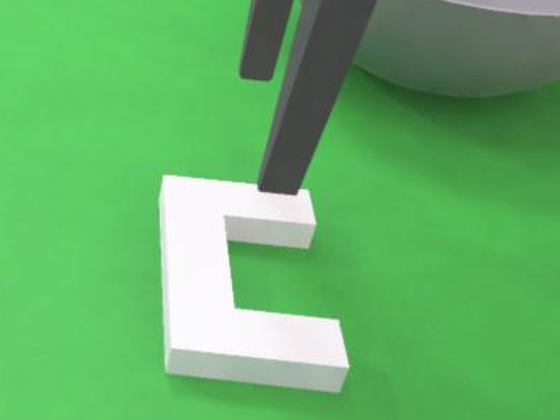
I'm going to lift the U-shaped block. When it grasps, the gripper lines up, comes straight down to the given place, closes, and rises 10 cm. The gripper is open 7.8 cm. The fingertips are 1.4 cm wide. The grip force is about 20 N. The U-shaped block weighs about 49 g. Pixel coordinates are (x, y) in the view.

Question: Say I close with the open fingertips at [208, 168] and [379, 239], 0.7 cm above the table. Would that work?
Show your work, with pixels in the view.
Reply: Way in: clear.
The fingers overlap it by 0.6 cm from their tips.
They meet a corner or a slope.
That's too steep for friction to hold.
Answer: No.
